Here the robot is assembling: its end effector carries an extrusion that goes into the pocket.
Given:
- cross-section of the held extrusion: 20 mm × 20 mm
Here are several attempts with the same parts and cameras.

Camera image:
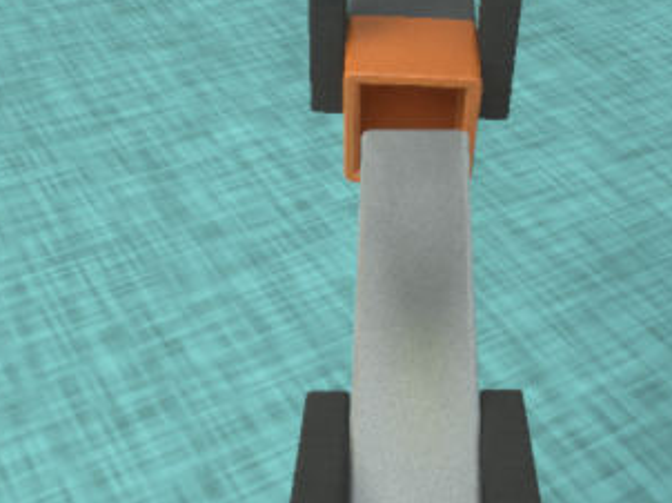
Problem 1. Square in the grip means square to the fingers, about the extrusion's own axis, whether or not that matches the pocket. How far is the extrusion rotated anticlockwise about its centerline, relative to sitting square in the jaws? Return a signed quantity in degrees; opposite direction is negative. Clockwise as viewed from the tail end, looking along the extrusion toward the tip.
0
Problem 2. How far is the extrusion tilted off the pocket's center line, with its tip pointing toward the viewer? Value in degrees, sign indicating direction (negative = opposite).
7
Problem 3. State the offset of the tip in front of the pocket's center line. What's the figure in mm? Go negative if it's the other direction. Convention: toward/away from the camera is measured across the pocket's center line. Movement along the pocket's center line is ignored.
-2.1
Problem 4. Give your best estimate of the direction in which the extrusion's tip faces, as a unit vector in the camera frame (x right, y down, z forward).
[-0.01, -0.82, 0.57]

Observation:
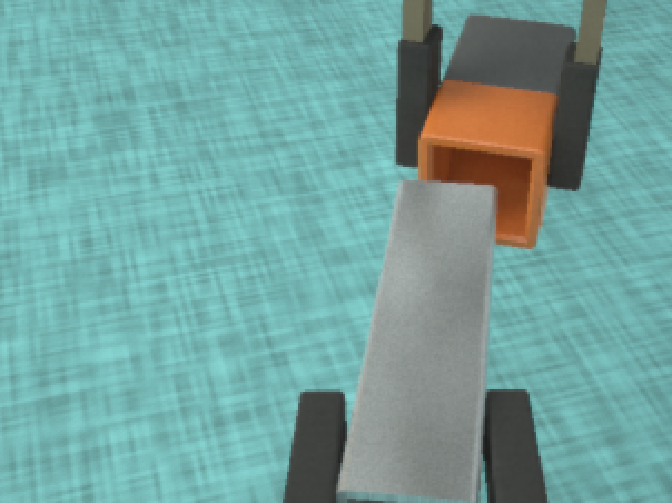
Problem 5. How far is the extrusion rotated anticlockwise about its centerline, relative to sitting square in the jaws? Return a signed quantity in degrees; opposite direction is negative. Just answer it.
-1
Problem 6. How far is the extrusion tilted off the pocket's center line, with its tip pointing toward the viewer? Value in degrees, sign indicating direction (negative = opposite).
-8
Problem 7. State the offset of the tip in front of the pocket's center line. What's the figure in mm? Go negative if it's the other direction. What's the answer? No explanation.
-1.6
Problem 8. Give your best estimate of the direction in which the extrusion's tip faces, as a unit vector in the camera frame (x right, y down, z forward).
[0.08, -0.66, 0.75]

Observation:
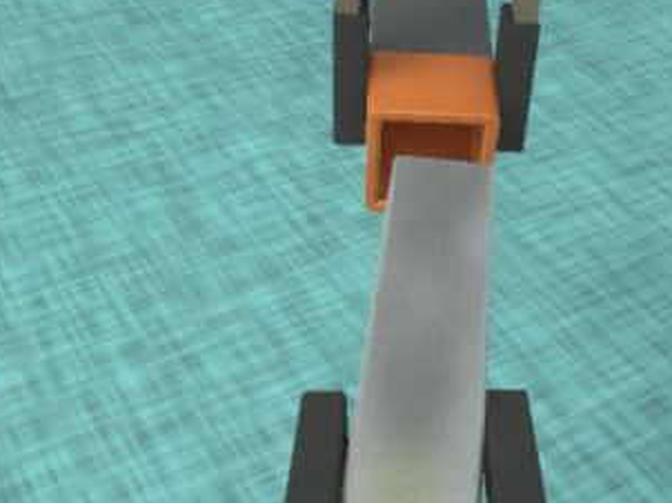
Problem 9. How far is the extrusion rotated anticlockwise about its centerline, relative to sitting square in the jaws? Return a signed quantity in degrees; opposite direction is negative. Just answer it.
-4
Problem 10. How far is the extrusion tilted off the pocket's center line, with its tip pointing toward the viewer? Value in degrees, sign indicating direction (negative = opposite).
-2
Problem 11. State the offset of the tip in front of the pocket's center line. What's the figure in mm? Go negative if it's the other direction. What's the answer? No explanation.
-1.0
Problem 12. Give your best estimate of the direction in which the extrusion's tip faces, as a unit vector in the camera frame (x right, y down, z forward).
[0.07, -0.73, 0.67]

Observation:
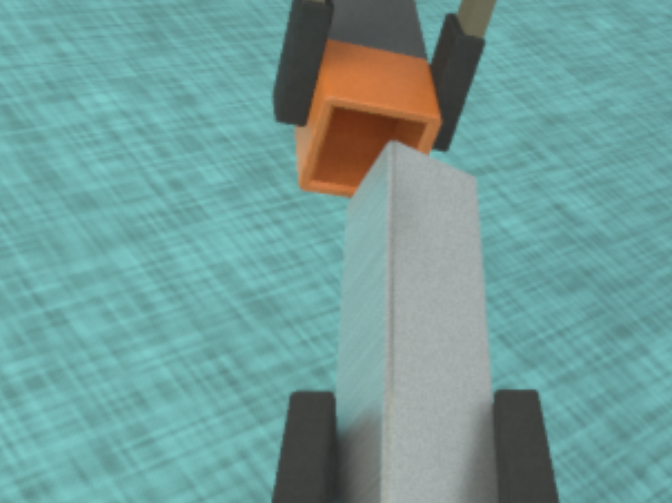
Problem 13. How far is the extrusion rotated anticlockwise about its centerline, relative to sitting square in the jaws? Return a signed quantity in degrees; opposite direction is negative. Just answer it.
-29
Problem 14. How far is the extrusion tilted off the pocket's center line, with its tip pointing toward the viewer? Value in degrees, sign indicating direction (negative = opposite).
-3
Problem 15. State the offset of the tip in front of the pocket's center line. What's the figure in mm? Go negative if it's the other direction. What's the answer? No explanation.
7.2
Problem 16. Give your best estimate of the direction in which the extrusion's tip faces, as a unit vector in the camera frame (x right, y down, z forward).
[-0.02, -0.75, 0.66]

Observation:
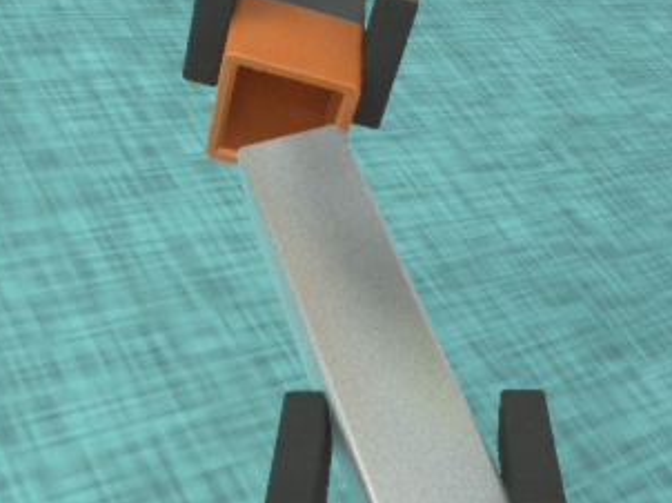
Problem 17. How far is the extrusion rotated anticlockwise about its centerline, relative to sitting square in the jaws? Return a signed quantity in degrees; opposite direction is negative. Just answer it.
-1
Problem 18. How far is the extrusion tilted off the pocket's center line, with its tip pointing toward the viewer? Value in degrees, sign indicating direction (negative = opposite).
2
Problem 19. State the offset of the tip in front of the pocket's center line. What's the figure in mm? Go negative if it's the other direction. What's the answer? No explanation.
-0.7
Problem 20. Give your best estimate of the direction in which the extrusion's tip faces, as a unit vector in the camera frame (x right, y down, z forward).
[-0.36, -0.80, 0.49]

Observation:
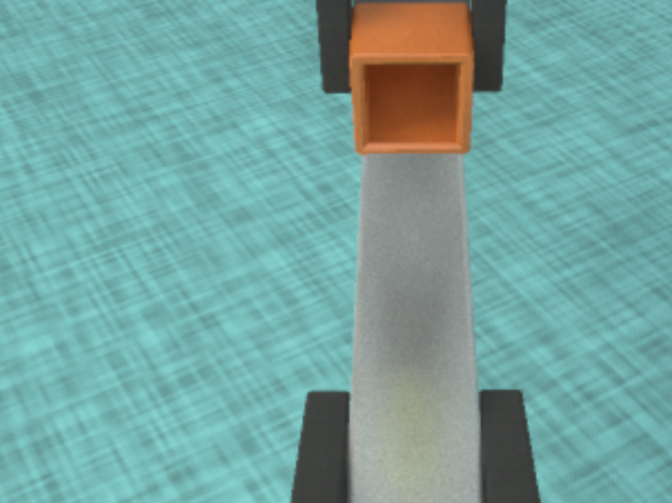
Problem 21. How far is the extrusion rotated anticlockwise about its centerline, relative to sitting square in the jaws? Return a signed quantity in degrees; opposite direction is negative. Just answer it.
0
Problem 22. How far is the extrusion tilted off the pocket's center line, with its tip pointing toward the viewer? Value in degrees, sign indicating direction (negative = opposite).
0
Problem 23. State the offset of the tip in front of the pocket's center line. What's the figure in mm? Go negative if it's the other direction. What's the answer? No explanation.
0.0
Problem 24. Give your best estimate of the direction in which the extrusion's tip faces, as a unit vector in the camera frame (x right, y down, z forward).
[-0.02, -0.75, 0.66]

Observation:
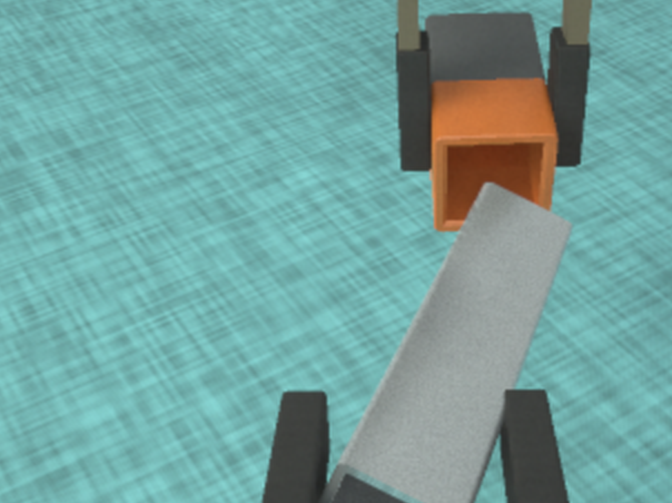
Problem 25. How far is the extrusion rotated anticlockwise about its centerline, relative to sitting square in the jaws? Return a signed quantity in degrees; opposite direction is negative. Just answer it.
-21
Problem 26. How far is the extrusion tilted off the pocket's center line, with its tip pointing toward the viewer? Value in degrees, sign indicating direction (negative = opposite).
-12
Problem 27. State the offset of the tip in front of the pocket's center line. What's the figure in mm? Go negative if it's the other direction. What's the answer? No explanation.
1.3
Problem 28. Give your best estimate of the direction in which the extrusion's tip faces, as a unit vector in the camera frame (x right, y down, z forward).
[0.29, -0.61, 0.74]

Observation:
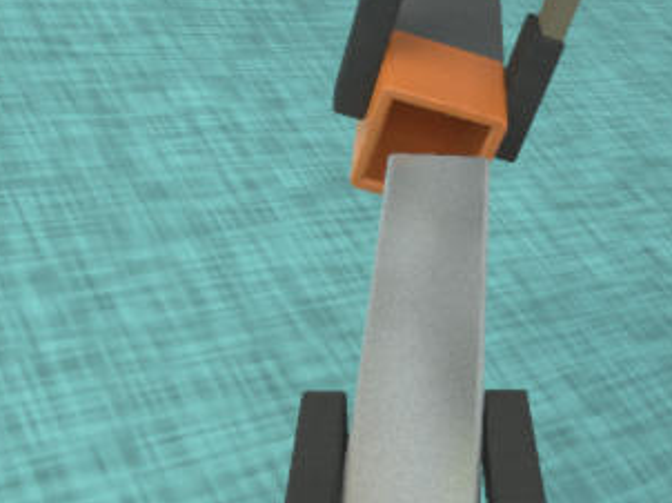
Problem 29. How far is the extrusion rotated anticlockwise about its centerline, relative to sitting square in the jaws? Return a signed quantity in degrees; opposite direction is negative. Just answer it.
0
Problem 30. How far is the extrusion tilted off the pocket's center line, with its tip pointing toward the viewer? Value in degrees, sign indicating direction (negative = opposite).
0
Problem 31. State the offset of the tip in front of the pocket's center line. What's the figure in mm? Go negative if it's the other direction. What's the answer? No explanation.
-2.7
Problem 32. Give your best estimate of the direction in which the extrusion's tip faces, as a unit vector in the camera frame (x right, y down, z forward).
[0.06, -0.75, 0.66]
